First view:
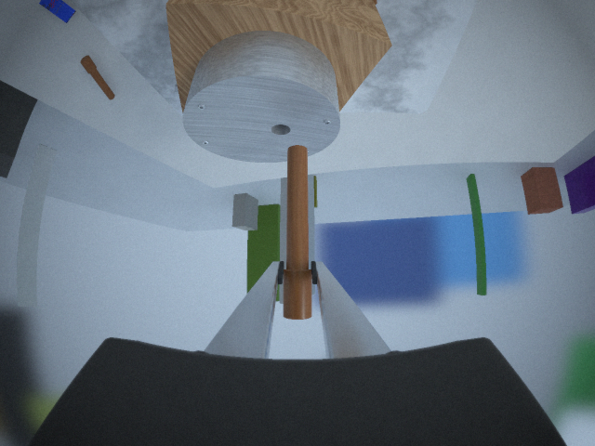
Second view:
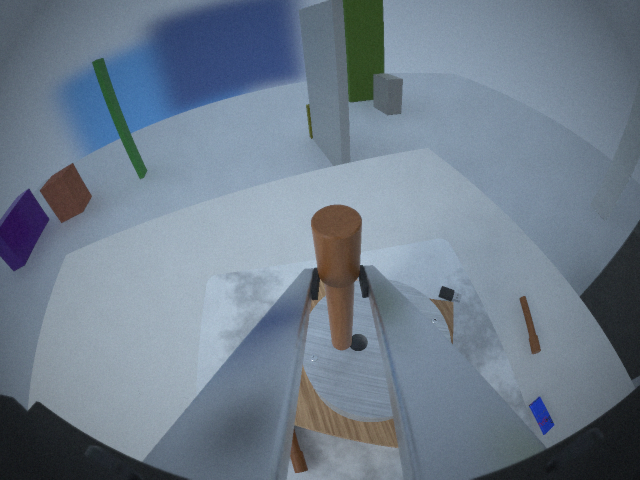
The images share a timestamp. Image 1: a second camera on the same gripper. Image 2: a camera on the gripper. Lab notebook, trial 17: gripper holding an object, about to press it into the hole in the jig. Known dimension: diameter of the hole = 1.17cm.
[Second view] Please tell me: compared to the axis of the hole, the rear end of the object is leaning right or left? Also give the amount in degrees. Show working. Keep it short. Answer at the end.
Leading end at (341, 341)
50 mm back along its center line: (339, 293)
If it were straight, that would be at (339, 293)
The difference has a component of 0.0 px left
At about 2.58 px/mm, that's 0.0 / 2.58 = 0.0 mm
Its rear end leans asin(0.0 / 50) = 0° that way
Answer: 0 degrees
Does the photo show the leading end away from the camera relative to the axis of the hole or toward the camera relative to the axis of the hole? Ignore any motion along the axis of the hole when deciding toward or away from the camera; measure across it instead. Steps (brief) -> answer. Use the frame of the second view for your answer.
The second view: leading end at (341, 341), hole at (358, 342)
The first view: leading end at (297, 149), hole at (280, 129)
Let g be the gap along the axis, d the offset away from the second view's camera, and s the offset to the right in the second view
s ≈ -9.5 mm
In the second view it looks -0.2 mm out along the axis: 0.37 g + 0.93 d + 0.07 s = -0.2
In the first view it looks 10.8 mm out along the axis: 0.84 g + 0.54 d = 10.8
Solving: g = 16.8 mm, d = -6.2 mm
Answer: Toward
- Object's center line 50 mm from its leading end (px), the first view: (297, 240)
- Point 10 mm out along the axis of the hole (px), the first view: (280, 144)
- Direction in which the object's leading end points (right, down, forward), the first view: [0.00, -0.98, 0.19]
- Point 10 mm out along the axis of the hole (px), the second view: (359, 336)
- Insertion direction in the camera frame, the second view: [0.08, 0.69, 0.72]
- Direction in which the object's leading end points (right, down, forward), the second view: [0.08, 0.69, 0.72]
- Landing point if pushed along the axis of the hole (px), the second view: (342, 351)
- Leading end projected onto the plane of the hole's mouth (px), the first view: (297, 125)
